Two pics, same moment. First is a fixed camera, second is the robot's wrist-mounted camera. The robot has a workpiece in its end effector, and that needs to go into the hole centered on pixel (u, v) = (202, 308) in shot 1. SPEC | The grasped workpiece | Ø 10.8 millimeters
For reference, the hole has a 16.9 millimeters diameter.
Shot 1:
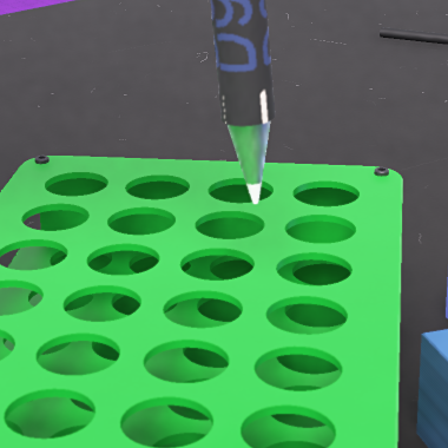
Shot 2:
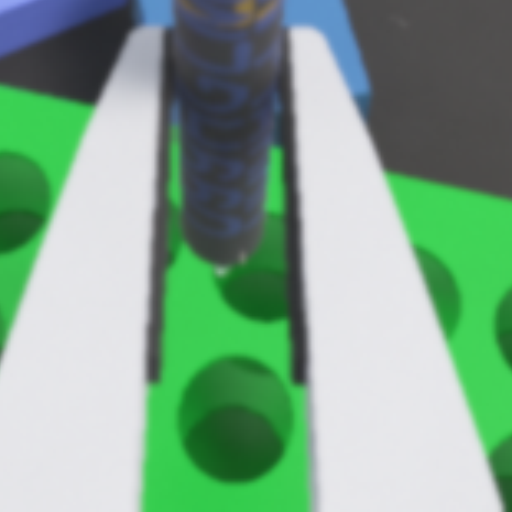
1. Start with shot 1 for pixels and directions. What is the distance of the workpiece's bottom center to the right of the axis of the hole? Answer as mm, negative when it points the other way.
11

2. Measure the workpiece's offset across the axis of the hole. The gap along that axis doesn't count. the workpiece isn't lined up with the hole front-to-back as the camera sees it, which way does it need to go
forward, toward the camera

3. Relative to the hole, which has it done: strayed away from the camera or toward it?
away
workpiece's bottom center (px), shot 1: (255, 202)
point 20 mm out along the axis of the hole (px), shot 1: (200, 222)
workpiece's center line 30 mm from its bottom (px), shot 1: (243, 63)
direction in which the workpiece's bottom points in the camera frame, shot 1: [0.11, 0.92, 0.38]
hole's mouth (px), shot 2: (235, 417)
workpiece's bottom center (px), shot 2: (221, 270)
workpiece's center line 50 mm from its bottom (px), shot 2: (225, 124)
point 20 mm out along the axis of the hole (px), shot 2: (237, 367)
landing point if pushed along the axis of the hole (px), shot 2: (220, 331)
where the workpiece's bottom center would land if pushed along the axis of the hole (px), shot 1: (256, 301)

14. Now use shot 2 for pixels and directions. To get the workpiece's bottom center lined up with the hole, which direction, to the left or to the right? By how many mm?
right, 3 mm

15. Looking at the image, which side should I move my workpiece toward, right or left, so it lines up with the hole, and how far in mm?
Right, 3 mm
